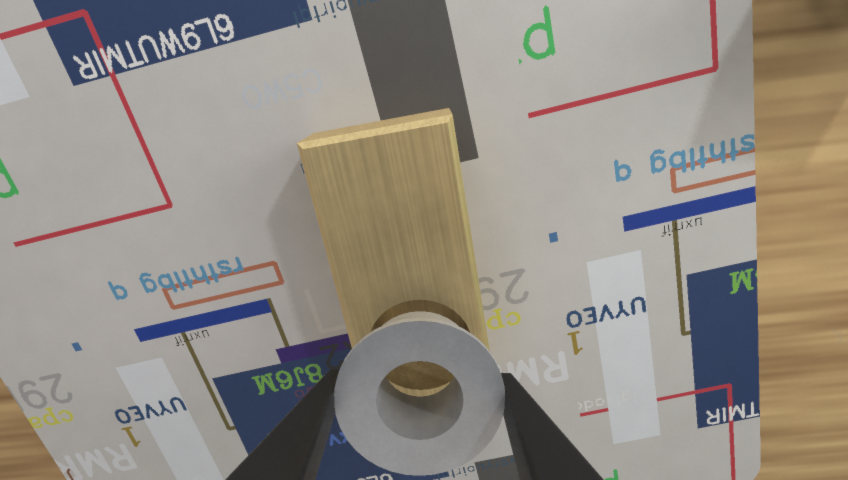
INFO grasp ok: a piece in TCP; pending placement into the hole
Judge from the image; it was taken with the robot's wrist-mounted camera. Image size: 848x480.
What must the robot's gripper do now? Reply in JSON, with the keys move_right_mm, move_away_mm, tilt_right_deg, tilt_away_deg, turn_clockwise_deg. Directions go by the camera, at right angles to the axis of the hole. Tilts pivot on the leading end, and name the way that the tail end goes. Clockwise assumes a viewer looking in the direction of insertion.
{"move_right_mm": -0.1, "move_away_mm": -0.1, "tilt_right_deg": 0, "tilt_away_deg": 7, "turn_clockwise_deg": 0}
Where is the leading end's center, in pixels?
[420, 362]
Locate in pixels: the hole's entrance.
[420, 346]
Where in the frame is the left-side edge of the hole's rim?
[368, 345]
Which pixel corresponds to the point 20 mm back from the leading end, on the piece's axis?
[419, 398]
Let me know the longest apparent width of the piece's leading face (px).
109 px
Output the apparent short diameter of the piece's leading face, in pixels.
99 px
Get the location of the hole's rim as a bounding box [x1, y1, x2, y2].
[368, 299, 472, 389]
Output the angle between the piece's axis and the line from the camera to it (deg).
27°
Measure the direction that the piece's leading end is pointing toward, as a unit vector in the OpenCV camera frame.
[-0.01, -0.22, 0.98]
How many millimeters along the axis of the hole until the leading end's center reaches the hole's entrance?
8.9 mm
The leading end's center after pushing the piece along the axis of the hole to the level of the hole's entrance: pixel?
[420, 346]
